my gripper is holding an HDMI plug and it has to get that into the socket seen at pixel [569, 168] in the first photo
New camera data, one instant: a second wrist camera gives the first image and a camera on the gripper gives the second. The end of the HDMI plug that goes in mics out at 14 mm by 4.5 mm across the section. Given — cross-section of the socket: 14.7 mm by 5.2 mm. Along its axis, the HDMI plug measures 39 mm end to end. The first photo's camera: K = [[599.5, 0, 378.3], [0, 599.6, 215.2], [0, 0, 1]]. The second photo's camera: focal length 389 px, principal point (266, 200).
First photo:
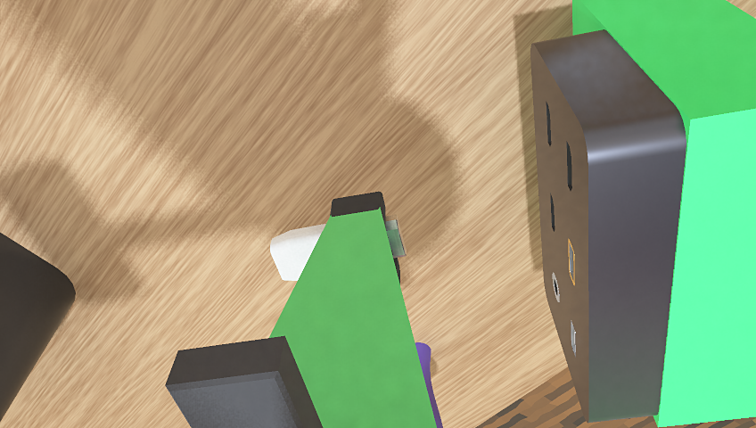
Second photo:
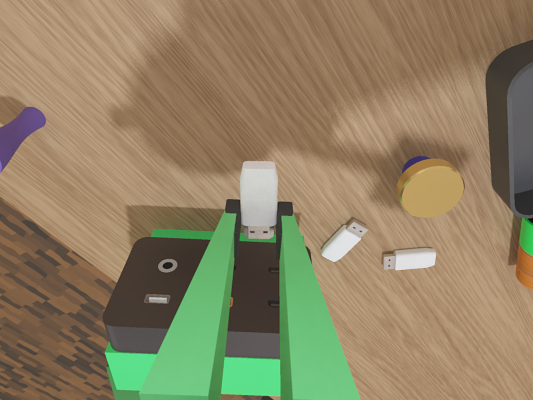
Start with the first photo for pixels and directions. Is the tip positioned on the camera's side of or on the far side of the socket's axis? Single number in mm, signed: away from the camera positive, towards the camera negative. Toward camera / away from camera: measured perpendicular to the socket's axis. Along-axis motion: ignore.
7.3
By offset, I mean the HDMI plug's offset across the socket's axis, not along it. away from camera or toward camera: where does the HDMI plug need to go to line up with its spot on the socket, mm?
toward camera, 7.3 mm
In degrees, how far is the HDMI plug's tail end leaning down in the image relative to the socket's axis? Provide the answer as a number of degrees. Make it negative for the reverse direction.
1
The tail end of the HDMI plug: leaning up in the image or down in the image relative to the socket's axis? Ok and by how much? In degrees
Down, 1 deg
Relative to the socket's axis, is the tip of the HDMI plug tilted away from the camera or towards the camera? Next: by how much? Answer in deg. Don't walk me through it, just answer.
Towards, 2 deg
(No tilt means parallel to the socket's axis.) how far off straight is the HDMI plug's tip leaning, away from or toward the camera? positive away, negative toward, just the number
-2°
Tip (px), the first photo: (401, 237)
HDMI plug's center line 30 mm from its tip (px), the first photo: (306, 254)
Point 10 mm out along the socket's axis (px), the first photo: (532, 174)
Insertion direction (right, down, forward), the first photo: [0.98, -0.16, -0.12]
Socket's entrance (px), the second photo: (281, 304)
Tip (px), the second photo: (259, 236)
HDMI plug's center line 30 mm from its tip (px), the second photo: (259, 183)
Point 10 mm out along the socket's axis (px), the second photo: (282, 292)
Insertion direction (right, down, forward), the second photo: [-0.05, 0.82, 0.57]
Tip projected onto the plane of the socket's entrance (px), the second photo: (255, 304)
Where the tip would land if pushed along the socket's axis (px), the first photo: (571, 211)
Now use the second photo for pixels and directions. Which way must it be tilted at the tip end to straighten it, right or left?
left
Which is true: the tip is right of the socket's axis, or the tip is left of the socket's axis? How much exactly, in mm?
Left, 14.0 mm
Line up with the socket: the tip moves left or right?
Right
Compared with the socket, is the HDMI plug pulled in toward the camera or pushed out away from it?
Pulled in
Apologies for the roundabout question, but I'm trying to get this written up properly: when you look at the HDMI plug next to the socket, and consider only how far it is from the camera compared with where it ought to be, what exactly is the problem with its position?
It's too close to the camera
